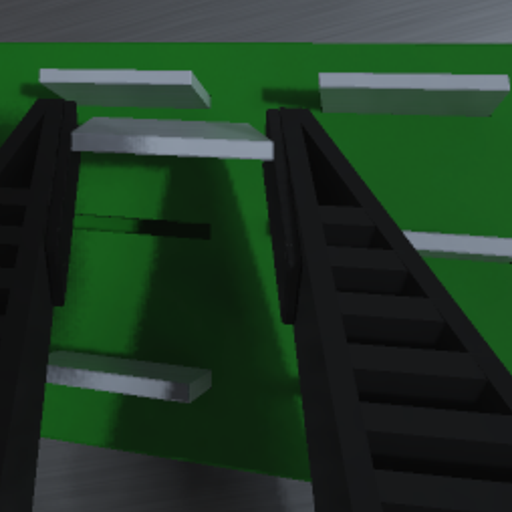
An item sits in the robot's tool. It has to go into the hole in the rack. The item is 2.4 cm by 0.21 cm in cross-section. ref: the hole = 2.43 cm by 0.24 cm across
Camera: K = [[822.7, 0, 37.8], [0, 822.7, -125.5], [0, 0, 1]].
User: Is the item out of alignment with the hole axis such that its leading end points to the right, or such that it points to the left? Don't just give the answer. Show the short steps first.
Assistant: Leading end at (169, 126)
30 mm back along its center line: (169, 144)
If it were straight, that would be at (126, 88)
The difference has a component of 38.5 px to the right
At about 7.93 px/mm, that's 38.5 / 7.93 = 4.9 mm
Its tail end leans asin(4.9 / 30) = 9° that way, so its leading end points to the left
Answer: left

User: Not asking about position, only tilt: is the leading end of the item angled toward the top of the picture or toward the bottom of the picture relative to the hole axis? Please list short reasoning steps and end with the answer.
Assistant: Leading end at (169, 126)
30 mm back along its center line: (169, 144)
If it were straight, that would be at (126, 88)
The difference has a component of 57.4 px toward the bottom of the picture
At about 8.25 px/mm, that's 57.4 / 8.25 = 7.0 mm
Its tail end leans asin(7.0 / 30) = 13° that way, so its leading end points toward the top of the picture
Answer: up

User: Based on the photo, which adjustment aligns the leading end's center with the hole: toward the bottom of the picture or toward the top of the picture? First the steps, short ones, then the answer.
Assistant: Leading end at (169, 126), hole at (135, 226)
Gap along the axis ≈ 10.1 mm
Pushed straight in, it lands at (180, 136)
Its miss has a component of 87.6 px toward the top of the picture
Scale that way ≈ 6.42 px/mm
Offset = 87.6 / 6.42 = 13.6 mm
Answer: down

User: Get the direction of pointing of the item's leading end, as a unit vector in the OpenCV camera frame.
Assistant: [0.15, 0.22, 0.96]

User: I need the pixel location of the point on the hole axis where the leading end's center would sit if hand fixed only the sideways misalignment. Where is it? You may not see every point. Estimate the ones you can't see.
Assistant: (121, 221)

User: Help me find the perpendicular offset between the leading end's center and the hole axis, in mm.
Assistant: 16.1 mm
